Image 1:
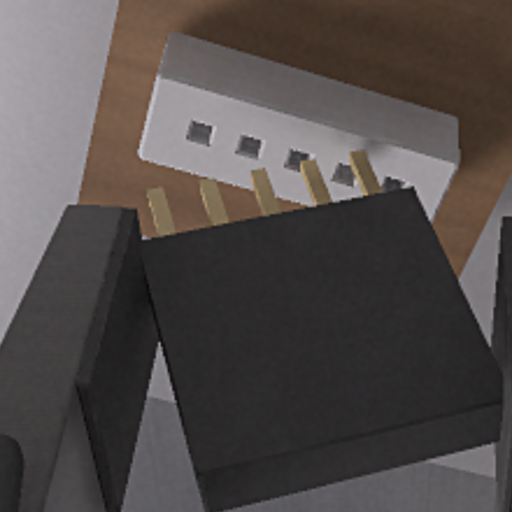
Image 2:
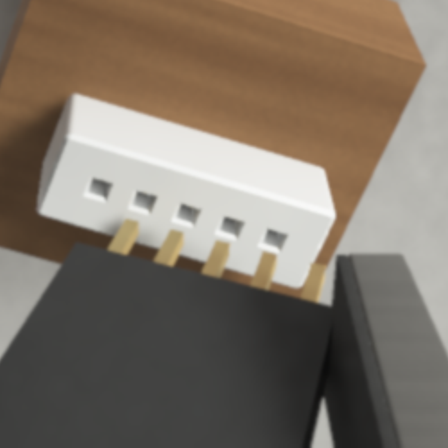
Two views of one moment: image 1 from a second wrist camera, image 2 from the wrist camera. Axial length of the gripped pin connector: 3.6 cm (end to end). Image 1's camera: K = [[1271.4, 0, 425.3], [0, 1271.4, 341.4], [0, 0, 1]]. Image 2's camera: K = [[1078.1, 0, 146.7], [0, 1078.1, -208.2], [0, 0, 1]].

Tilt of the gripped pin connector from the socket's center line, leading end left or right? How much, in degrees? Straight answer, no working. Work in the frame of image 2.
right, 18°
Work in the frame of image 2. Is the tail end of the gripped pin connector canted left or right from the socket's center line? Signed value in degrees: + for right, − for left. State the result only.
-18
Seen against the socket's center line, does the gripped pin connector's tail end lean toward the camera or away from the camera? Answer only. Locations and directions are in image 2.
toward
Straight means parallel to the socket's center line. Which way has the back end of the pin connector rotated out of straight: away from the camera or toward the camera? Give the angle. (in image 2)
Toward the camera, 8°
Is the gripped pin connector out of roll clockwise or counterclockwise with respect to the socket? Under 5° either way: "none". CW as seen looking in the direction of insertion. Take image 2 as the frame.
counterclockwise
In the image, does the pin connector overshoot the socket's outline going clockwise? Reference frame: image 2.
No.
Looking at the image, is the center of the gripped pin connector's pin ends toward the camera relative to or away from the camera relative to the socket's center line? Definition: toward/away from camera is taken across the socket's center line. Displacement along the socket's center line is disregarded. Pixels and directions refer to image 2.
away
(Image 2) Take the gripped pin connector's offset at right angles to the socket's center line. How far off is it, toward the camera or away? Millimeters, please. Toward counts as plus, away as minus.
-1.4 mm
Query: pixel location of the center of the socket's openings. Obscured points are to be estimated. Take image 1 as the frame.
(299, 161)
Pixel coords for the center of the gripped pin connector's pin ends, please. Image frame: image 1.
(258, 175)
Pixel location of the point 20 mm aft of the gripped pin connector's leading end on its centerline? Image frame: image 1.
(311, 320)
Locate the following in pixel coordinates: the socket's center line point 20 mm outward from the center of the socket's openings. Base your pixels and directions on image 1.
(282, 293)
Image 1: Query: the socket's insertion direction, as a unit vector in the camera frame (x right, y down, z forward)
[0.01, -0.70, 0.71]
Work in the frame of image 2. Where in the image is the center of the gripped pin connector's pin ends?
(222, 247)
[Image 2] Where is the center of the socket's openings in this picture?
(186, 215)
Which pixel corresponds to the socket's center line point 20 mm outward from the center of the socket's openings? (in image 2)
(195, 363)
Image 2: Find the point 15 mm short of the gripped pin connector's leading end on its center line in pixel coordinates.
(181, 341)
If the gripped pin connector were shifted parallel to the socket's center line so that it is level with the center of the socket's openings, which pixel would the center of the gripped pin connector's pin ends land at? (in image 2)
(220, 223)
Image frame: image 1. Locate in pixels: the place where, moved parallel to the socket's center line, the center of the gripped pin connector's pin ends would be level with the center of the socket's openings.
(261, 152)
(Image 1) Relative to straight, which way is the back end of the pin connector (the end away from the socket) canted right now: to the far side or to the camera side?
Far side
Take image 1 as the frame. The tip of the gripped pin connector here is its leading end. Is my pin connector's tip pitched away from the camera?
No.
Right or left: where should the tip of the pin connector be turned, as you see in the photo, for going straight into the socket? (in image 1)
right
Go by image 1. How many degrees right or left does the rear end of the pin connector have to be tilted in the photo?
20° left.
